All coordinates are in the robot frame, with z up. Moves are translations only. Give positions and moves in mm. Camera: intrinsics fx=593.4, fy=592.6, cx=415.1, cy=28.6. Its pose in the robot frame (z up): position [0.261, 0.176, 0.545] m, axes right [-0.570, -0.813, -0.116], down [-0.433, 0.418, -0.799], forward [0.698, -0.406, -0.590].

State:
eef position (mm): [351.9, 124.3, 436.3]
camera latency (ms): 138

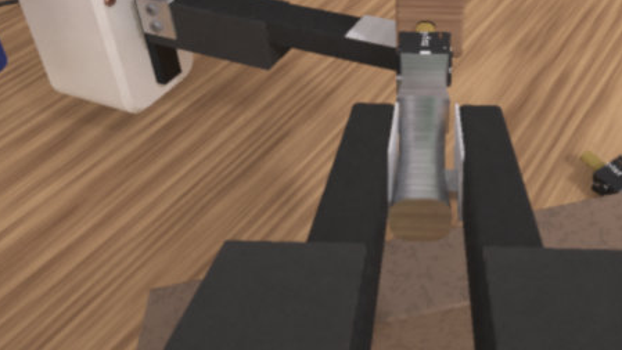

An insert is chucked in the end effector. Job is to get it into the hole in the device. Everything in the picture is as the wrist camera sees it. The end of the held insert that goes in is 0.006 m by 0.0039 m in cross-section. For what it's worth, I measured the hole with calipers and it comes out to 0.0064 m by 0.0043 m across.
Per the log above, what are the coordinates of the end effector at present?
[351.9, 124.3, 436.3]
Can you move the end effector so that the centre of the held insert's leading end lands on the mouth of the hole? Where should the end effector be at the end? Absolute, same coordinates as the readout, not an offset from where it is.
[352.3, 123.8, 436.2]
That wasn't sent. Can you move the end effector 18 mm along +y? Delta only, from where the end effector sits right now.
[0.0, 18.0, 0.0]
